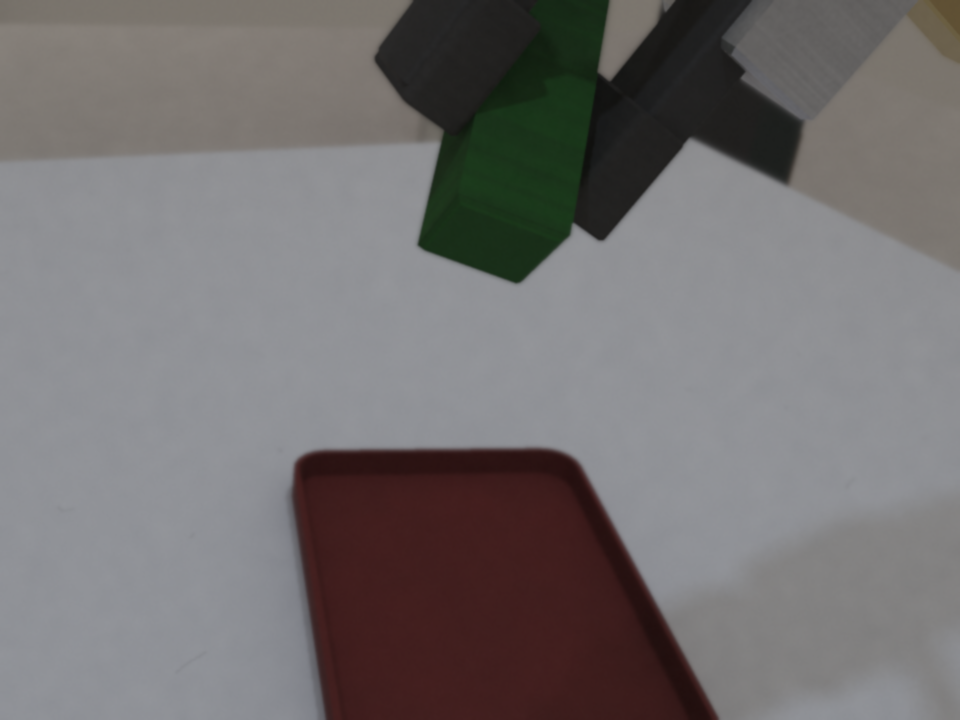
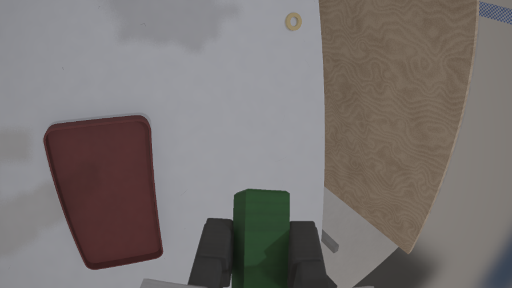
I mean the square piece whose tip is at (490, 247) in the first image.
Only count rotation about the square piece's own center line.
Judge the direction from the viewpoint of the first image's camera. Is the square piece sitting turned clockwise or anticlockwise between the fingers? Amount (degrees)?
Anticlockwise, 20°
